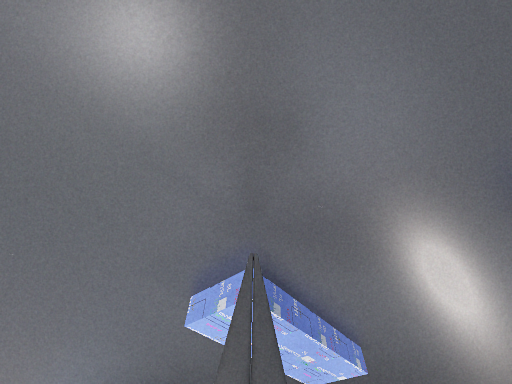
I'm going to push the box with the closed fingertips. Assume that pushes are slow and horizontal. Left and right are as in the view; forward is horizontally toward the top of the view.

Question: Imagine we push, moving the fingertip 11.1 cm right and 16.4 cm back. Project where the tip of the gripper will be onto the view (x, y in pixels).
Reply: [379, 373]

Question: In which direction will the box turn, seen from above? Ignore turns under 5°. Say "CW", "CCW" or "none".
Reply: none
